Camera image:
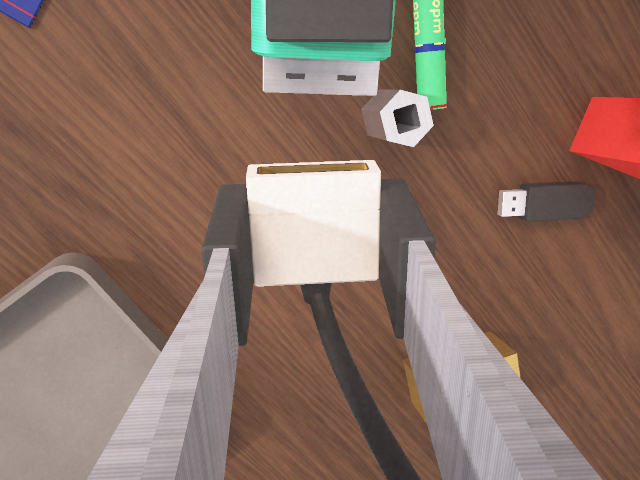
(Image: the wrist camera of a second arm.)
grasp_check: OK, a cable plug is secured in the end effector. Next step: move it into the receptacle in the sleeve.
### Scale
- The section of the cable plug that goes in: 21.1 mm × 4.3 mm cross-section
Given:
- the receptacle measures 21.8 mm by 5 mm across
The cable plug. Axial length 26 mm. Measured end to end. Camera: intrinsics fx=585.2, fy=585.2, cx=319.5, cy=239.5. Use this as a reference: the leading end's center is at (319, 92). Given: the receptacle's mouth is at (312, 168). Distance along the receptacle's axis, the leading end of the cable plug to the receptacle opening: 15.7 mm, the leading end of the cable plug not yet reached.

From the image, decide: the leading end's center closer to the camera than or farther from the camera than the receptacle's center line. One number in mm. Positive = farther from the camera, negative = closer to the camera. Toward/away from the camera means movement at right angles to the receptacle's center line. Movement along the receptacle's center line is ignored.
-3.7

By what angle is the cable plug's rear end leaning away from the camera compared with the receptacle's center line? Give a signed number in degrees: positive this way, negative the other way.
-3

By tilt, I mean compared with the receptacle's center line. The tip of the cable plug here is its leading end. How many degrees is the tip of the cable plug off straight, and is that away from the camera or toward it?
3°, away from the camera

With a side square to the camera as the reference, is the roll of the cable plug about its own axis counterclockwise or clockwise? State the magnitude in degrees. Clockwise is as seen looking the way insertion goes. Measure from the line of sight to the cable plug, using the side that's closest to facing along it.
counterclockwise, 4°
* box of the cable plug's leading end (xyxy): [262, 87, 377, 96]
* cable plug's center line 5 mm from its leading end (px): (320, 64)
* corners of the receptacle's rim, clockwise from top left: (259, 167), (364, 163), (367, 169), (258, 174)
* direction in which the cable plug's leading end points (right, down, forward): [-0.05, 0.90, 0.43]
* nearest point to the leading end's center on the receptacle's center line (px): (310, 89)
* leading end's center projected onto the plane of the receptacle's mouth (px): (321, 173)
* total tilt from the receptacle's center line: 5°
